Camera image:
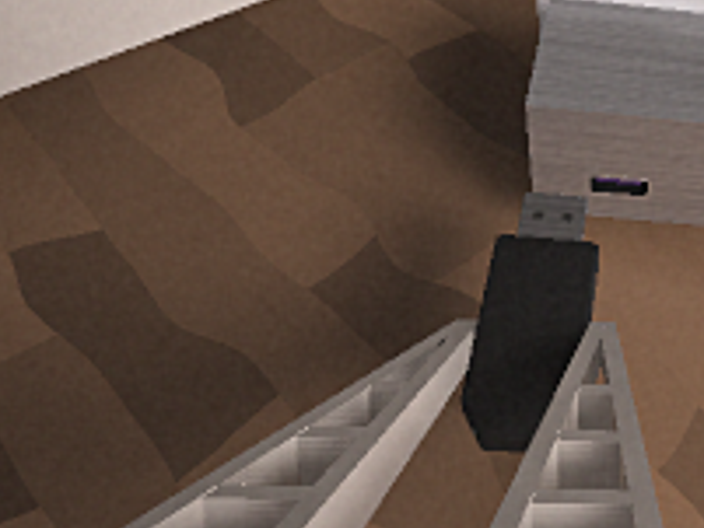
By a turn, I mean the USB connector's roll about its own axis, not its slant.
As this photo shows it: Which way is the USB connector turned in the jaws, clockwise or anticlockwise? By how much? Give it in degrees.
Clockwise, 7°
